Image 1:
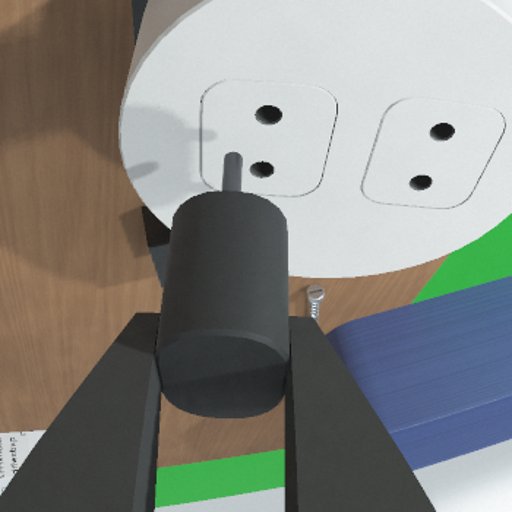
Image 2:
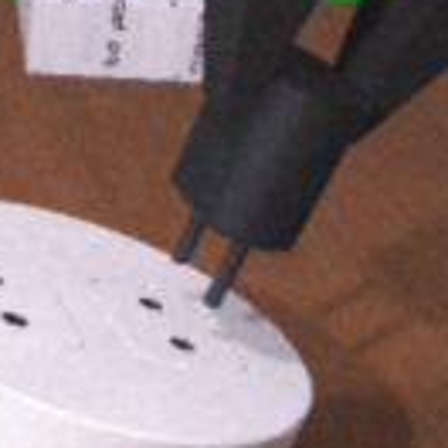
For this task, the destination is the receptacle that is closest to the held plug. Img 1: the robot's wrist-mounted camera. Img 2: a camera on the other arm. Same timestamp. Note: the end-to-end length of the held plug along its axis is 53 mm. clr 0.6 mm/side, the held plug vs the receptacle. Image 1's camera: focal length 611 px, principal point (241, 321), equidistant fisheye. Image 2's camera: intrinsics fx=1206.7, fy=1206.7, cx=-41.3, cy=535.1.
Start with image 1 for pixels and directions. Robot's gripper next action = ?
Tilt the held plug's rear end 4° farther from the camera, pivoting on its leading end. Twist it 2° clockwise, as seen from its rear end. Shift the held plug 7.6 mm right and 6.8 mm closer to the camera. Then slide it straight in.
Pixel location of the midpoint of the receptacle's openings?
(265, 143)
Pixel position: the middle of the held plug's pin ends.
(233, 186)
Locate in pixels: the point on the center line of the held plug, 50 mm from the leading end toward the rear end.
(222, 367)
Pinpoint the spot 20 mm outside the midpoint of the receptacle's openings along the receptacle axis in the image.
(265, 206)
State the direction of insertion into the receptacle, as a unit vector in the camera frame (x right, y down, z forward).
[0.02, -0.88, 0.48]
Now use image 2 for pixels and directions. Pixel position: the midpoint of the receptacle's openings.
(166, 323)
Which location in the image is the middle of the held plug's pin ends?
(193, 282)
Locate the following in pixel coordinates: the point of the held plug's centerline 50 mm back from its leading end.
(295, 81)
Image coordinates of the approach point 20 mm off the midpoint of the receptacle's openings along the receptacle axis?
(199, 246)
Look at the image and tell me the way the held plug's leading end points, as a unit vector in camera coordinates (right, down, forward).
[-0.31, 0.73, 0.61]
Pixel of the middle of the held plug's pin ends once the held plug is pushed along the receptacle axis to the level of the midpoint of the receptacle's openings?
(180, 313)
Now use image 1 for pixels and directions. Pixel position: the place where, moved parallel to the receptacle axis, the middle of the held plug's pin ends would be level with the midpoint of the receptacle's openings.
(234, 161)
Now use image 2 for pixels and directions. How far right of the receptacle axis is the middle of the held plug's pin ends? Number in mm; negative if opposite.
2.1
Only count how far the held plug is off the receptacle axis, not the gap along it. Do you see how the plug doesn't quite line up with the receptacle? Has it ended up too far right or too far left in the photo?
It's ended up too far right.
